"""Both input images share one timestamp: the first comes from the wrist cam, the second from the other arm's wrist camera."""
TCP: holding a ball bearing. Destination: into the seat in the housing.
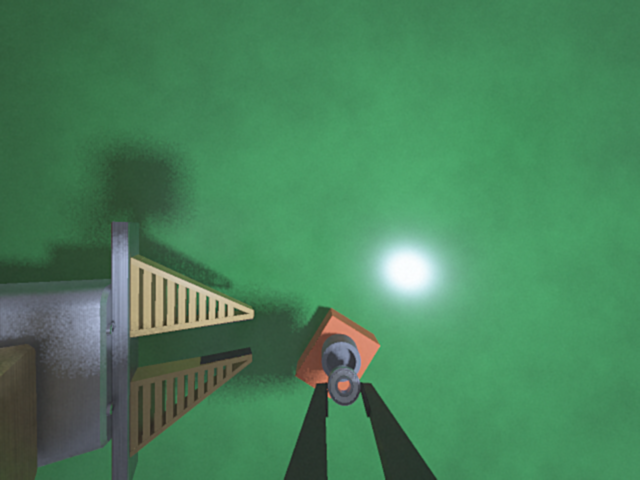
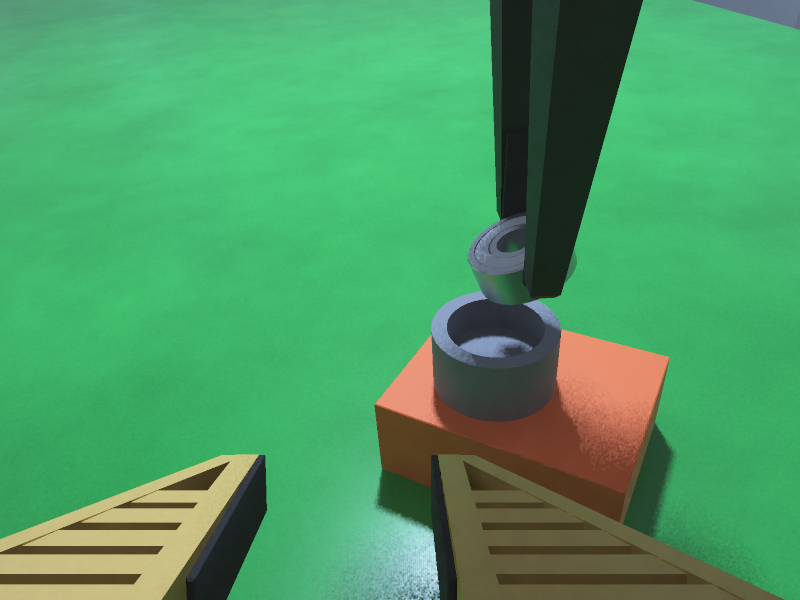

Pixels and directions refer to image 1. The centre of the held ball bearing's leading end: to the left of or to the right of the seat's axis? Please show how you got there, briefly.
Leading end at [342, 383], seat at [341, 362]
Gap along the axis ≈ 12.9 mm
Pushed straight in, it lands at [341, 370]
Its miss has a component of 1.8 px to the left
Scale that way ≈ 1.5 px/mm
Offset = 1.8 / 1.5 = 1.2 mm
Answer: left

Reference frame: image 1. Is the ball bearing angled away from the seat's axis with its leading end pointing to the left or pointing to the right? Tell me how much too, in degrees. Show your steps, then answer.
Leading end at [342, 383]
10 mm back along its center line: [344, 387]
If it were straight, that would be at [344, 394]
The difference has a component of 1.1 px to the right
At about 1.77 px/mm, that's 1.1 / 1.77 = 0.6 mm
Its back end leans asin(0.6 / 10) = 3° that way, so its leading end points to the left
Answer: 3 degrees left

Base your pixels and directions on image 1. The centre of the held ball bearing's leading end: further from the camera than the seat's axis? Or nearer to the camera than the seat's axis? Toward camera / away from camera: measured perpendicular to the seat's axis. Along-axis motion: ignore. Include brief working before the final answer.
Image 1: leading end at [342, 383], seat at [341, 362]
Image 2: leading end at [527, 271], seat at [495, 326]
Let g be the gap along the axis, d the offset away from image 1's camera, and s the offset to the right in image 1
s ≈ -1.2 mm
In image 1 it looks 11.2 mm out along the axis: 0.48 g + 0.88 d + 0.01 s = 11.2
In image 2 it looks 10.8 mm out along the axis: 0.8 g + 0.21 d + 0.57 s = 10.8
Solving: g = 12.9 mm, d = 5.7 mm
Answer: further

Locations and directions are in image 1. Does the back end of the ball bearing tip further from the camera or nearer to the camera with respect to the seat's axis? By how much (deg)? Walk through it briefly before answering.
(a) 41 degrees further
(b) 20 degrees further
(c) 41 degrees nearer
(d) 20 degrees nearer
If it were straight, the ball bearing would be seen about 32° from end-on
It's seen about 12° from end-on
Its back end leans 32 - 12 = 20° nearer to the camera, so its leading end points further from the camera
Answer: d
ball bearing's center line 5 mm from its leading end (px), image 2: [519, 251]
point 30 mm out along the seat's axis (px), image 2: [499, 191]
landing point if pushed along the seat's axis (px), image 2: [524, 324]

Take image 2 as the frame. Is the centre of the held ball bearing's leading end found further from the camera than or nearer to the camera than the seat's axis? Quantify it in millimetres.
1.0 mm further

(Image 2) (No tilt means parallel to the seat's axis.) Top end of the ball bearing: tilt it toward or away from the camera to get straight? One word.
away

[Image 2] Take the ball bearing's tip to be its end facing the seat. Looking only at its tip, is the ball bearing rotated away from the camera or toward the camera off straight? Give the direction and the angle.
Away from the camera, 5°
